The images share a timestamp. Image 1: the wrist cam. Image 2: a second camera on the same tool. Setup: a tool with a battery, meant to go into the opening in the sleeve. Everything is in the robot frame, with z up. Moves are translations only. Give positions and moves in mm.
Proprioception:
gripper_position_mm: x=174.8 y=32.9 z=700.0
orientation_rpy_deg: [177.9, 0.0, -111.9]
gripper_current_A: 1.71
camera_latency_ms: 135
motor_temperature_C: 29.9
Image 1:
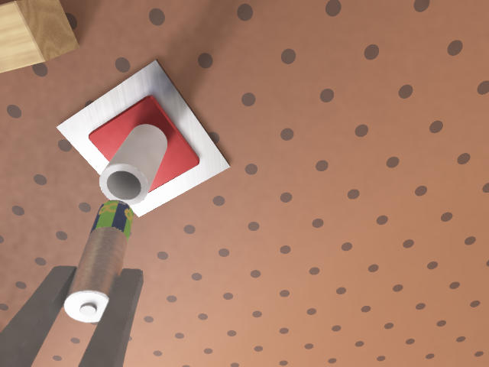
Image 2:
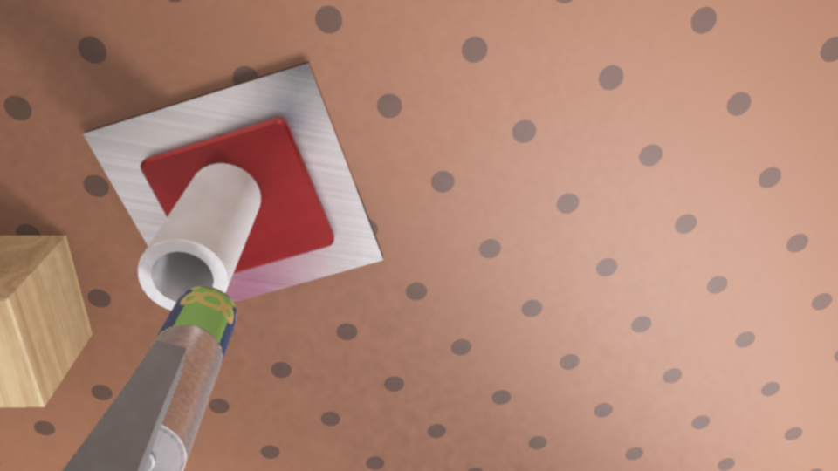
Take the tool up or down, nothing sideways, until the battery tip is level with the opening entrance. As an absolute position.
x=174.8 y=32.9 z=690.5

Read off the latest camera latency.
135 ms
